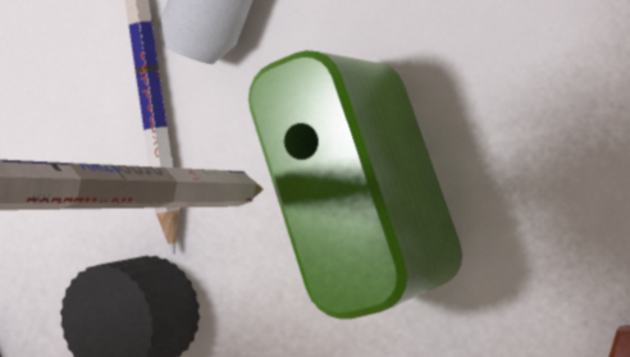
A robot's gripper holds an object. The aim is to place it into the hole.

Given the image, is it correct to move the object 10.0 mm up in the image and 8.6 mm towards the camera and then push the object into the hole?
No. Tilt the object's tail end 3.1° down in the image, pivoting on its leading end. Then make that move, and guide it straight in.

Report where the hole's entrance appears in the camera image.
[301, 141]

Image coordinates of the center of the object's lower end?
[261, 189]

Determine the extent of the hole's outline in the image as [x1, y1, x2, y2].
[283, 122, 318, 160]

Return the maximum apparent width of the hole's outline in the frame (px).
38 px

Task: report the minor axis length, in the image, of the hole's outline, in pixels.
35 px

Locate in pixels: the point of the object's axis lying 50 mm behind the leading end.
[132, 187]

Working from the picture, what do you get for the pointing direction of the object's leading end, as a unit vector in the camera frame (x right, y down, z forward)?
[0.60, 0.08, 0.80]

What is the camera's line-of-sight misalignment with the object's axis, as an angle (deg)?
27.1°

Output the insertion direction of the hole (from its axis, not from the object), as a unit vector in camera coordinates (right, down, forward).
[0.58, 0.03, 0.81]

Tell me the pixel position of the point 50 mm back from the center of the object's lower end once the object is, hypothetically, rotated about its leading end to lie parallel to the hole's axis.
[136, 202]

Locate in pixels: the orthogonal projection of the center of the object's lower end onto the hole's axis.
[294, 141]

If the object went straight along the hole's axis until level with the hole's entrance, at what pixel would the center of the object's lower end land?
[268, 188]
